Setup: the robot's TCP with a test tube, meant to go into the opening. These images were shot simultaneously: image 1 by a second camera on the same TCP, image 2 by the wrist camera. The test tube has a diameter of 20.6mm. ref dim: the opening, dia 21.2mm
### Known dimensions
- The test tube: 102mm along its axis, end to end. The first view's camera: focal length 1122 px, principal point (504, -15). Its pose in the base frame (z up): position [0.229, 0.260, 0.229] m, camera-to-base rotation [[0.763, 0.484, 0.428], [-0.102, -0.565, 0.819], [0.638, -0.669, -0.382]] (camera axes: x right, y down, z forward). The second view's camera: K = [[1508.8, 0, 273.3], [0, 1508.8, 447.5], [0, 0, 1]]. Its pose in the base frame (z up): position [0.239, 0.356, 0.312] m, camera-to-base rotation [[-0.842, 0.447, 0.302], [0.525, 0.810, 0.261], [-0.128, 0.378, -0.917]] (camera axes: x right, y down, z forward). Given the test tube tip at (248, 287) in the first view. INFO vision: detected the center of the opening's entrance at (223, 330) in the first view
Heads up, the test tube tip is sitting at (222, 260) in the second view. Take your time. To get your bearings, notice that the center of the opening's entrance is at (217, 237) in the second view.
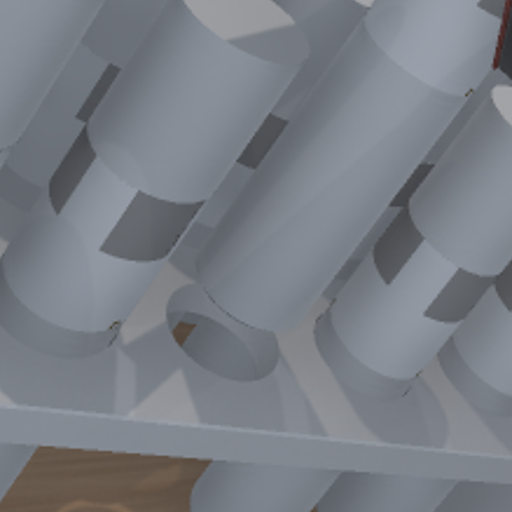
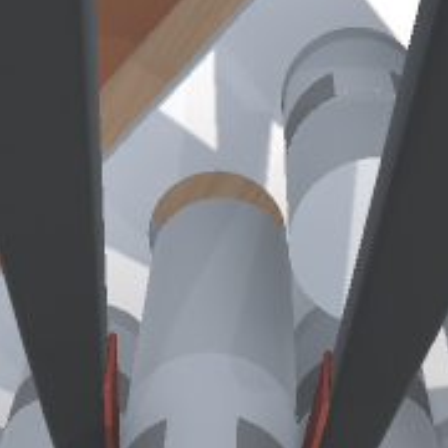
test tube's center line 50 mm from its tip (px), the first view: (417, 56)
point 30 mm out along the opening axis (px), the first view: (319, 199)
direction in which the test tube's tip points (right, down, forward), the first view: [-0.58, 0.78, 0.24]
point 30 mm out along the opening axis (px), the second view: (211, 319)
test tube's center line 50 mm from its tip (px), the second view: (211, 426)
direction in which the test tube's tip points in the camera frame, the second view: [0.00, -0.51, 0.86]
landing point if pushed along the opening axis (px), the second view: (223, 237)
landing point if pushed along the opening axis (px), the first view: (219, 326)
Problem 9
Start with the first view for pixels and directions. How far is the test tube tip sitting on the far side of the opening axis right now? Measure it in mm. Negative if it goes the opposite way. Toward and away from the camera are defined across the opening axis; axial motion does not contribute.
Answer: 0
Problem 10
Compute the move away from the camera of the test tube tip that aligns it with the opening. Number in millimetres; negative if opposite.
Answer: 0
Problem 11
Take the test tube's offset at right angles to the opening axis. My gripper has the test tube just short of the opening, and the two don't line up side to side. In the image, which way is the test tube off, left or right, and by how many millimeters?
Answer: Left, 1 mm
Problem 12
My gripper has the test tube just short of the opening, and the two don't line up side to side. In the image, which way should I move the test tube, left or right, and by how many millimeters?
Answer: Right, 1 mm
